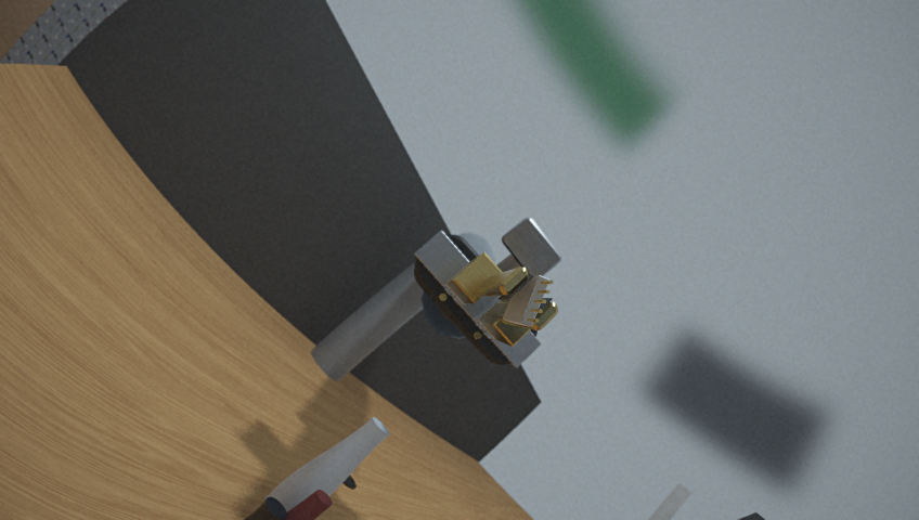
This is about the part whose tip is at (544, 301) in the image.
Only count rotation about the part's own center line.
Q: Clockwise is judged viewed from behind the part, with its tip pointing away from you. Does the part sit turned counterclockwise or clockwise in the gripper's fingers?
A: Clockwise
